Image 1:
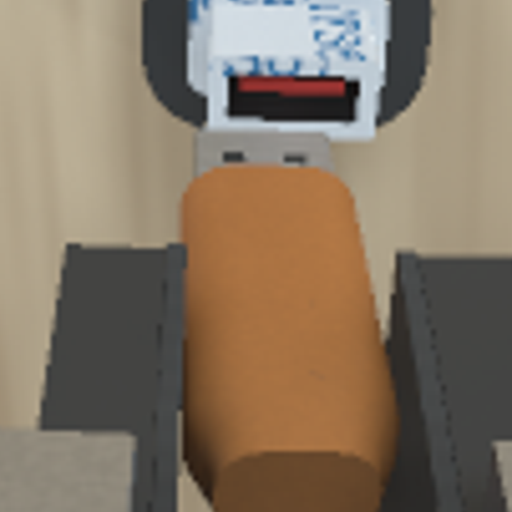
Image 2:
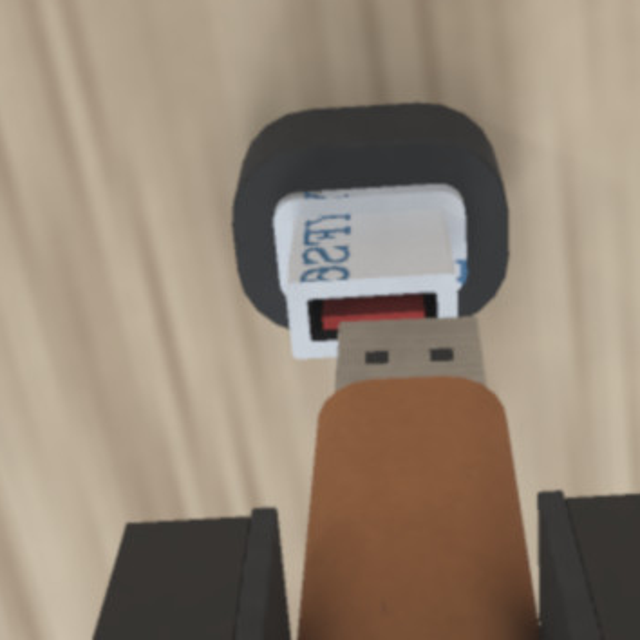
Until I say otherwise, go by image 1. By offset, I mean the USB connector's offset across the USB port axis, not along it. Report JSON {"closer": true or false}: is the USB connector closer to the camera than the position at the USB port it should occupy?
{"closer": false}
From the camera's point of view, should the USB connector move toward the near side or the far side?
Toward the near side.
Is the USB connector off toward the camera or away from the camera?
away from the camera
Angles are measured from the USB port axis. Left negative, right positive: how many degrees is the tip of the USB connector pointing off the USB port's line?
-2°
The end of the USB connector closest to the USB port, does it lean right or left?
It leans left.
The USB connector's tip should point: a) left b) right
b
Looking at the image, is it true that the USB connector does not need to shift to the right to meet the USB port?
No
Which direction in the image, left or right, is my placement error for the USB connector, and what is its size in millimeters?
Left, 3 mm
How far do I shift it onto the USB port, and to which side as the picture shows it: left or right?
3 mm to the right
